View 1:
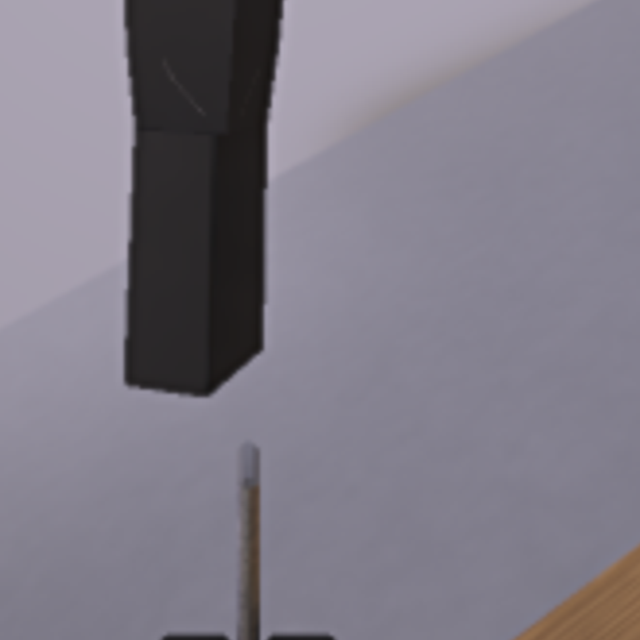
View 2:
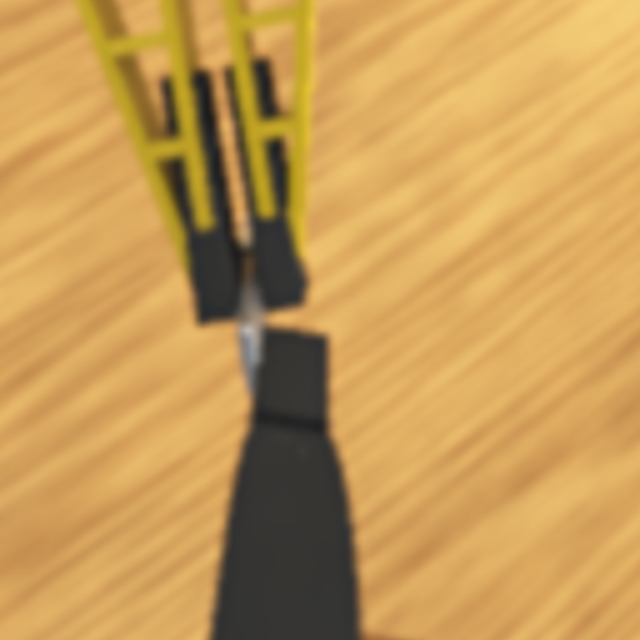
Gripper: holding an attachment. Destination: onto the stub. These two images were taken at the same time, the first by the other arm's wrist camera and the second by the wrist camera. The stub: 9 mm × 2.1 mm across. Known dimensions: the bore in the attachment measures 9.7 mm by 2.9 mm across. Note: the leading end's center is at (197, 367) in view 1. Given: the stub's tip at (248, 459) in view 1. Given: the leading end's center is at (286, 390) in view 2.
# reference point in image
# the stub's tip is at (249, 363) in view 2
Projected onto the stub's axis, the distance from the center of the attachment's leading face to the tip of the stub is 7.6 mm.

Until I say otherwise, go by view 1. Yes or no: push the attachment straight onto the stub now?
No. Roll the attachment 19.4° counterclockwise, as seen from its tail end. Move the attachment 5 mm right and 1 mm closer to the camera. Then slide it straight on.
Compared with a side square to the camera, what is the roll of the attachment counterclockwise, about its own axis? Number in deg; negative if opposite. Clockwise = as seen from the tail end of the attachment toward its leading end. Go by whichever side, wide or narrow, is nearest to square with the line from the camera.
-21.4
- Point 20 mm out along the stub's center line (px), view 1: (248, 233)
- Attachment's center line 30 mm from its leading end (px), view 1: (206, 46)
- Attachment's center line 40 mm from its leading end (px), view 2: (278, 586)
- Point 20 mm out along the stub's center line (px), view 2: (243, 435)
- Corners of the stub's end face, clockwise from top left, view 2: (239, 333), (247, 331), (258, 393), (250, 395)
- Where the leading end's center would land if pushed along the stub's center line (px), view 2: (287, 364)
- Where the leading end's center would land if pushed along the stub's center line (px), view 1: (196, 454)
